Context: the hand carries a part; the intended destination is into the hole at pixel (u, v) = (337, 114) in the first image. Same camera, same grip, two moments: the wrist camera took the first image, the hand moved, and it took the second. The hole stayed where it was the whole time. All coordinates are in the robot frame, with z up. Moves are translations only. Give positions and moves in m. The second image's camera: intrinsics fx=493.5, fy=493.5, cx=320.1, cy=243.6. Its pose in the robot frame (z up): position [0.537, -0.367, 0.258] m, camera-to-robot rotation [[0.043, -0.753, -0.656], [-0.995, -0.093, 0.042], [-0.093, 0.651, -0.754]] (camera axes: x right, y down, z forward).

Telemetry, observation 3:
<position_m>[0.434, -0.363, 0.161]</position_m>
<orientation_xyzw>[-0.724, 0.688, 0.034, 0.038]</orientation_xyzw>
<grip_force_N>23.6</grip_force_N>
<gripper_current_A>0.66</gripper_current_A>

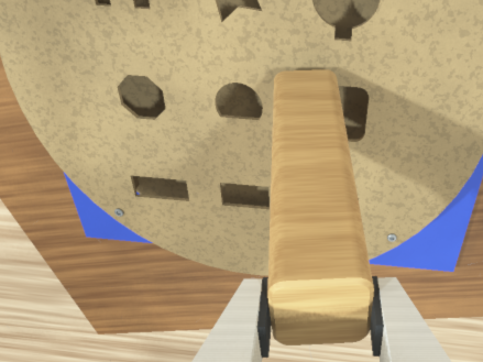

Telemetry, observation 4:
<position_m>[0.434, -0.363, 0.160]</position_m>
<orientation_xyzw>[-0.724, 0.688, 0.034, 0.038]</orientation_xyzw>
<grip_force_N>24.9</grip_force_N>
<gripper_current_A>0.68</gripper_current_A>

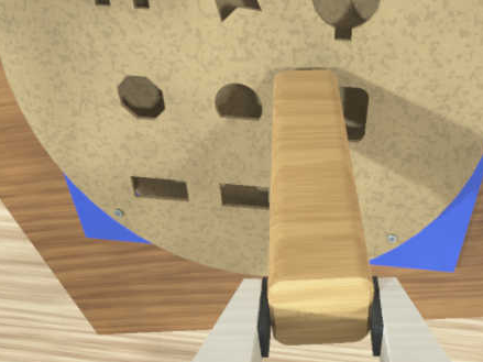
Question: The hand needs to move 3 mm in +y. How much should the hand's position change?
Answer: [0.000, 0.003, 0.000]
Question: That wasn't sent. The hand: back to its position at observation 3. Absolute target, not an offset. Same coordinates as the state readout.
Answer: [0.434, -0.363, 0.161]
